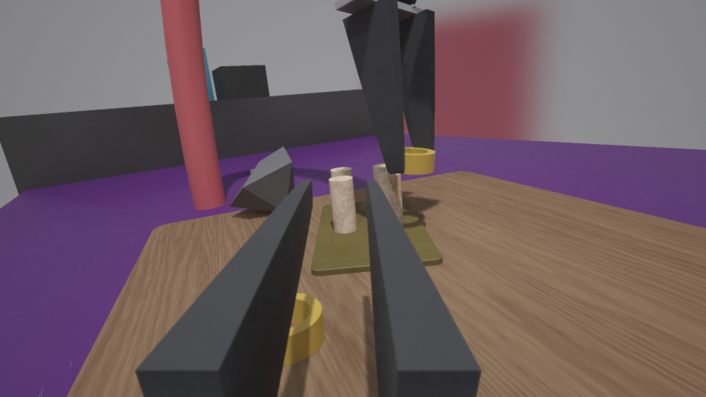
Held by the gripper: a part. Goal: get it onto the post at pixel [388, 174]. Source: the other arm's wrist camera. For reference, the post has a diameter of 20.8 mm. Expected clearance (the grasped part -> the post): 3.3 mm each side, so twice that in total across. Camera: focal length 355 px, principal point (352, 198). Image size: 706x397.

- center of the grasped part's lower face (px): (409, 169)
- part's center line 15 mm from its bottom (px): (410, 151)
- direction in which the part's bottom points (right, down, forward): [-0.01, 0.96, 0.29]
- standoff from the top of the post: 5.1 mm
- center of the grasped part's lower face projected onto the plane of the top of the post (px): (410, 175)
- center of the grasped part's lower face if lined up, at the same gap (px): (388, 168)
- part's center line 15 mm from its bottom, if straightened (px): (409, 151)
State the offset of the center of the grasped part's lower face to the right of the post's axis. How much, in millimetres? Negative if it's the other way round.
18.0
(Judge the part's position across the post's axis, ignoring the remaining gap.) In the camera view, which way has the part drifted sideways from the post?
To the right
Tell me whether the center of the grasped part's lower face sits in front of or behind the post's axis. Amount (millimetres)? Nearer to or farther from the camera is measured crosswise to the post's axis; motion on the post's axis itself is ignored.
Unclear from this view: probably between 26.0 mm in front and 9.0 mm in front. I'd look again from closer, or from another side.
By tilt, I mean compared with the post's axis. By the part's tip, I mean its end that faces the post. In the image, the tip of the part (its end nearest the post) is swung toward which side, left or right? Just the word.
left
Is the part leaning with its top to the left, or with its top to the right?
Top to the right
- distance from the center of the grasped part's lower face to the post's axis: 21.6 mm
